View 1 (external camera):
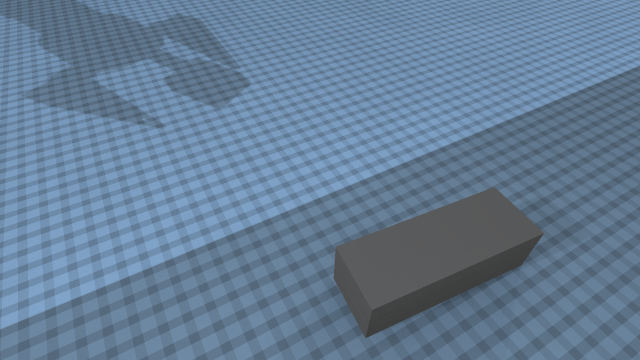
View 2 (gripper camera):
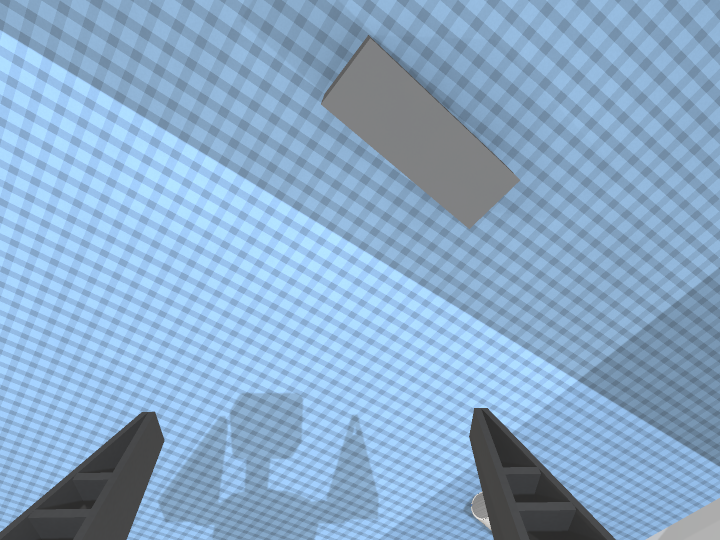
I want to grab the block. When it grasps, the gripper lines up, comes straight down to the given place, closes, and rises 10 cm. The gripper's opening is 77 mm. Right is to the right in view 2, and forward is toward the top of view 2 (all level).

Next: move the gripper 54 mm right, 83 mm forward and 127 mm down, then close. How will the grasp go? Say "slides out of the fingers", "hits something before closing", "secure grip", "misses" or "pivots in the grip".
hits something before closing

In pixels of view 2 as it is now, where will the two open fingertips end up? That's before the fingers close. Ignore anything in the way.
(368, 26) and (560, 26)

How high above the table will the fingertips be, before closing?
8 mm
